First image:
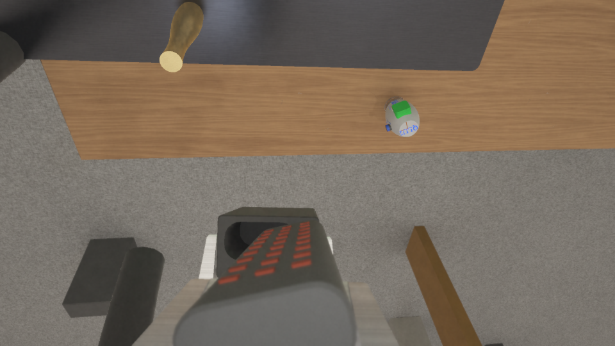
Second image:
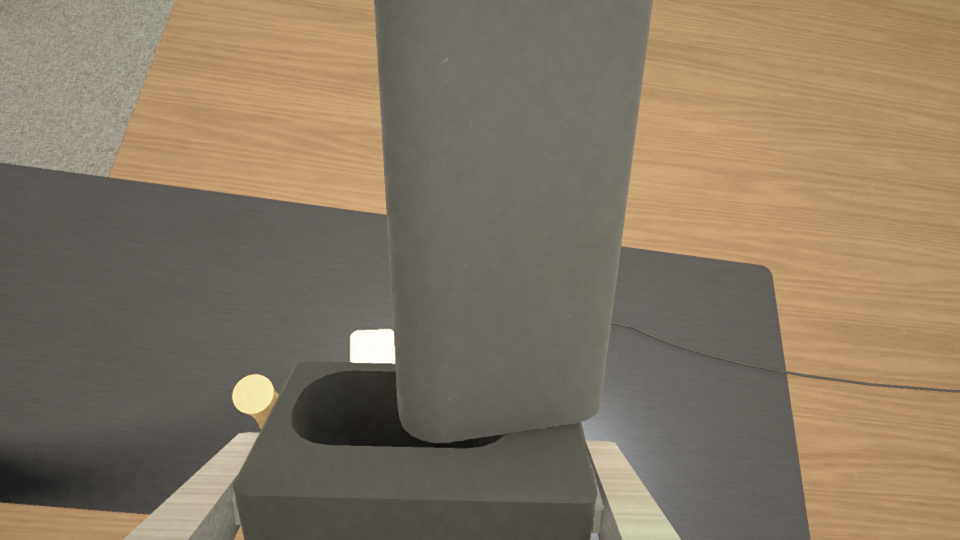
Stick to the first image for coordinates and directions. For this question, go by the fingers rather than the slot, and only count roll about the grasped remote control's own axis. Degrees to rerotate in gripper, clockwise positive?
+13°
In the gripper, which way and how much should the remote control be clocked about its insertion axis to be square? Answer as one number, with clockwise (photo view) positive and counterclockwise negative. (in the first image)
13°
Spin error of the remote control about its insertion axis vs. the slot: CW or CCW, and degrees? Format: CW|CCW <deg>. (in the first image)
CCW 13
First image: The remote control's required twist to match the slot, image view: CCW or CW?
CW
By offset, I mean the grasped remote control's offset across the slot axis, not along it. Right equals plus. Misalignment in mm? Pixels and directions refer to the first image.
18 mm
